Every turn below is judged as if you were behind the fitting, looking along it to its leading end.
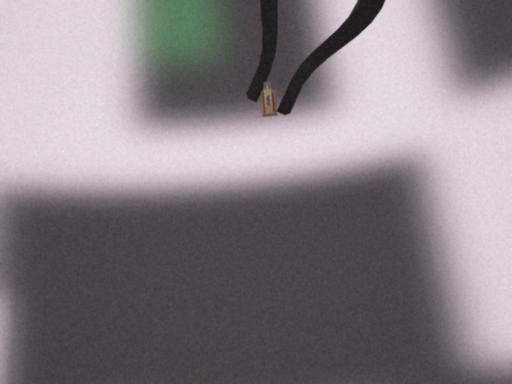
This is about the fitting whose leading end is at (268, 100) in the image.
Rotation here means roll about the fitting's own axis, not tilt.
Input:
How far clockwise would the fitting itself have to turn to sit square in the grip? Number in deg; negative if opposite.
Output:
-29
